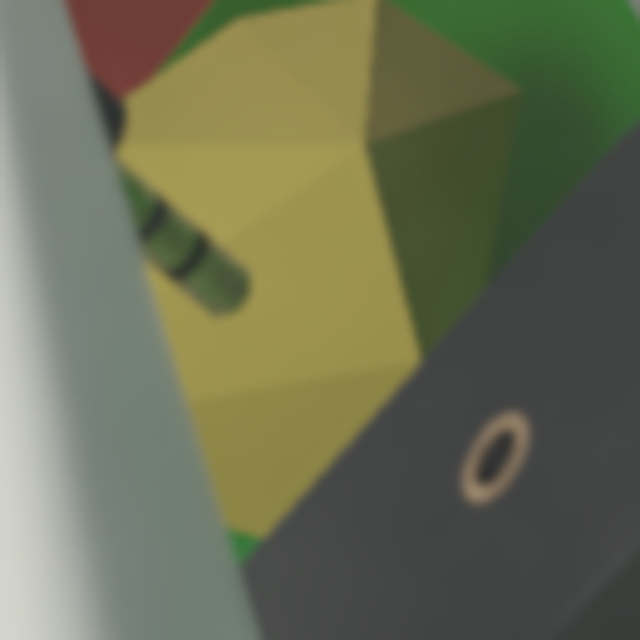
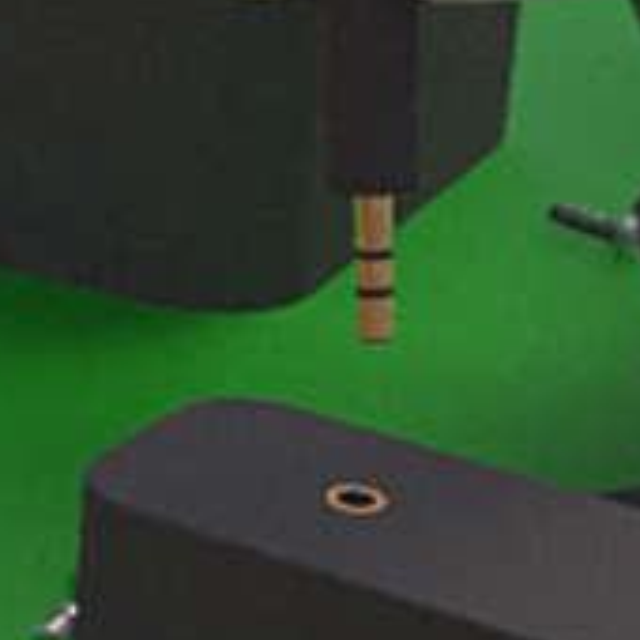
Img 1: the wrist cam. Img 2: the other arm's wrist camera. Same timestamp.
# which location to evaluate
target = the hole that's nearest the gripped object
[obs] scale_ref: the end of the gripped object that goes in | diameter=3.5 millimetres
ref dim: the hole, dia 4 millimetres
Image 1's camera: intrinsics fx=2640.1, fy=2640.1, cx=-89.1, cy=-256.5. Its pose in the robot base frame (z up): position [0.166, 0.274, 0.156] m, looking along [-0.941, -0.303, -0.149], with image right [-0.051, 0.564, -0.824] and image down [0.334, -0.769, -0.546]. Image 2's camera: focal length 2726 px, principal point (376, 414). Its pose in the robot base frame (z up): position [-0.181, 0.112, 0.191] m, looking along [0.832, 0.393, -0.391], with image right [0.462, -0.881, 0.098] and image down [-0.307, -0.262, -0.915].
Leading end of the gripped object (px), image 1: (235, 297)
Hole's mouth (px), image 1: (495, 457)
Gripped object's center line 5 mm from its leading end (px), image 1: (178, 248)
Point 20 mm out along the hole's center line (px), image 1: (222, 283)
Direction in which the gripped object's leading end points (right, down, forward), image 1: [0.71, 0.64, 0.30]
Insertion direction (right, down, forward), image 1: [0.82, 0.55, 0.15]
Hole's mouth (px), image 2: (356, 499)
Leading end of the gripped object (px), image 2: (375, 340)
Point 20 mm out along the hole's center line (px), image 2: (376, 304)
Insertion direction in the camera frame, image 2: [-0.10, 0.92, 0.39]
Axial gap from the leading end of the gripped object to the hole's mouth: 17.6 mm
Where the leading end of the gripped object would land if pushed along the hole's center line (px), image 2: (356, 513)
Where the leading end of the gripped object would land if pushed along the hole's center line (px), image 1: (472, 448)
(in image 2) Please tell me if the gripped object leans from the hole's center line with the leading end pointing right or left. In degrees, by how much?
Right, 6.7°
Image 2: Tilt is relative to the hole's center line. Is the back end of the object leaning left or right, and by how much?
Left, 6.7°
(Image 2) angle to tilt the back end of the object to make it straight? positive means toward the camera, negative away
+9.8°
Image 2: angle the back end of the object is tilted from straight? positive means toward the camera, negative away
-9.8°
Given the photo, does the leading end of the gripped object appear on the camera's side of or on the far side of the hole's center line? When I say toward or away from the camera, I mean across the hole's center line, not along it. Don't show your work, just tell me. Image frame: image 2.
Camera's side
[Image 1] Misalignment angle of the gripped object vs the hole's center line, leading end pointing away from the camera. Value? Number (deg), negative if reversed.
9.7
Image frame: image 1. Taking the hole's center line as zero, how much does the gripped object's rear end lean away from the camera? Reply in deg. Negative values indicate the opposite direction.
-9.7
